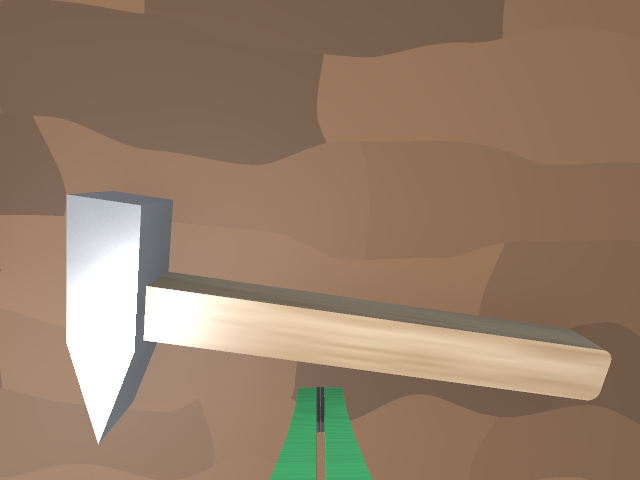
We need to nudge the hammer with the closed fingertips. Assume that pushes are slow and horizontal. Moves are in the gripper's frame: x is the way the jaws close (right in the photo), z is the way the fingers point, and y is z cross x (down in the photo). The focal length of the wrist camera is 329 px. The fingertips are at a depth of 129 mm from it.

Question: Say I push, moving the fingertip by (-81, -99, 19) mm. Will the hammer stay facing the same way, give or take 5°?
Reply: No.
